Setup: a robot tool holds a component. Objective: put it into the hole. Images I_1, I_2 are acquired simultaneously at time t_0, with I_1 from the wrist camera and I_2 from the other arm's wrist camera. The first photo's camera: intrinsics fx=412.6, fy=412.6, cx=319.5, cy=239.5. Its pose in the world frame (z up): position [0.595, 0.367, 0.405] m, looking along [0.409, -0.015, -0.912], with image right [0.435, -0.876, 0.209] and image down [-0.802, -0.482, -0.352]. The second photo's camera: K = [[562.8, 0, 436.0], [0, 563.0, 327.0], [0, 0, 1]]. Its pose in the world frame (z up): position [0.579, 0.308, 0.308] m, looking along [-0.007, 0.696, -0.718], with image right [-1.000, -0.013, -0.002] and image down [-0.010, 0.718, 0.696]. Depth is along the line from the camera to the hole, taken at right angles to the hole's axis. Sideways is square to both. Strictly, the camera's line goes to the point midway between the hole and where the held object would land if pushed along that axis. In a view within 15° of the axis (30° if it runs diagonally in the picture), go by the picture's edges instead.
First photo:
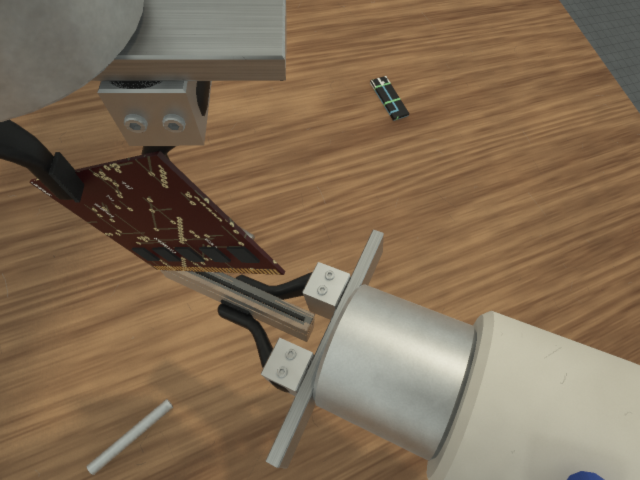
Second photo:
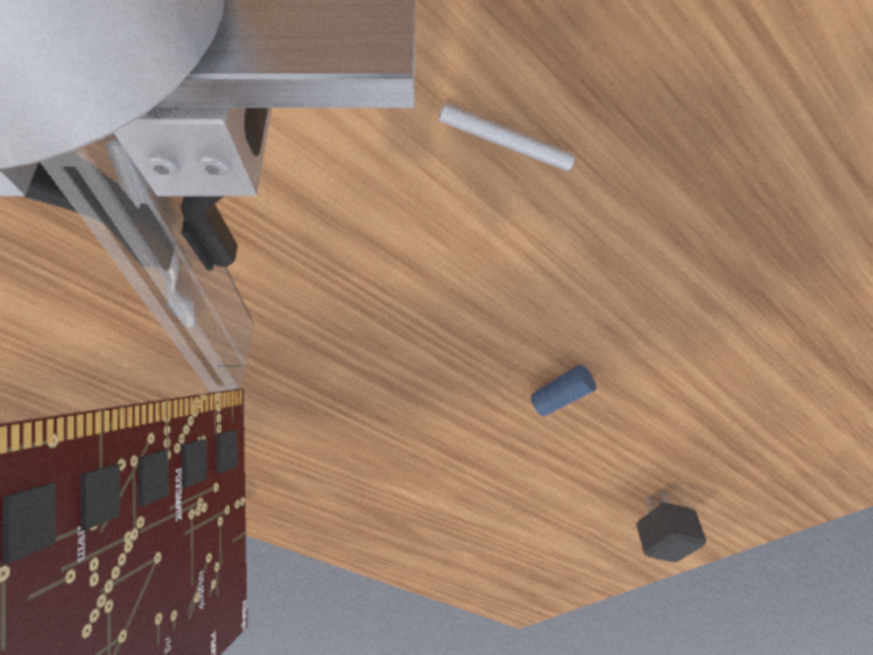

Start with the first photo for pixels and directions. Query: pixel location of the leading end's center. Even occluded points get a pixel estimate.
(213, 270)
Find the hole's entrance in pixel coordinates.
(230, 286)
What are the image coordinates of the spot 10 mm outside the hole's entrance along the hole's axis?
(226, 278)
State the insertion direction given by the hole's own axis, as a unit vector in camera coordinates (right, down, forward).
[-0.03, 0.44, 0.90]
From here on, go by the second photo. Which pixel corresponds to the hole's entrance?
(164, 304)
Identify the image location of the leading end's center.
(150, 401)
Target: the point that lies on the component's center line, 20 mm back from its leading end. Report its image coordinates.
(151, 504)
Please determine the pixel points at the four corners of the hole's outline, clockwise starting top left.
(66, 173), (78, 173), (223, 384), (216, 384)
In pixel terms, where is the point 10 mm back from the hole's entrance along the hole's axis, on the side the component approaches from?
(150, 343)
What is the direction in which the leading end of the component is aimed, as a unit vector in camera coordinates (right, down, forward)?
[-0.03, -1.00, 0.04]
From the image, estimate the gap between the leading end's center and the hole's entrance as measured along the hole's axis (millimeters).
22.2
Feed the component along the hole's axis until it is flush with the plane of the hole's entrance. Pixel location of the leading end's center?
(179, 310)
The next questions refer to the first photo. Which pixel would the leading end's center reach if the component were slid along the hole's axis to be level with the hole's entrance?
(223, 288)
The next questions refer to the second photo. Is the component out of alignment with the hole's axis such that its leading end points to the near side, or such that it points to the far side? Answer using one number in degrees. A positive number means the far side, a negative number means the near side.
-27.5
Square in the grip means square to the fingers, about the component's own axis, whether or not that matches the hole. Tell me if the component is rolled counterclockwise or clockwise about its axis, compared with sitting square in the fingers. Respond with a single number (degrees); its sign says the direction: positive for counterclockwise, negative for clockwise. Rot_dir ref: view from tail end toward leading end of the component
-21.9
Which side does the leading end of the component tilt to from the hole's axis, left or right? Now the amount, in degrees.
17.1° left
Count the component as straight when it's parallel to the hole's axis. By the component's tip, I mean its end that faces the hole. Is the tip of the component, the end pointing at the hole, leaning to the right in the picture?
No
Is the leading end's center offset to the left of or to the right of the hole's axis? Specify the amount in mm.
3.2 mm right
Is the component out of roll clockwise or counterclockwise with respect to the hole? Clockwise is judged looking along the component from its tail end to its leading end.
Counterclockwise
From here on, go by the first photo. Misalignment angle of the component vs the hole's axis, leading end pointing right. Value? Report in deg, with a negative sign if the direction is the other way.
+18.9
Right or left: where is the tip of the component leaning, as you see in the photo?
right
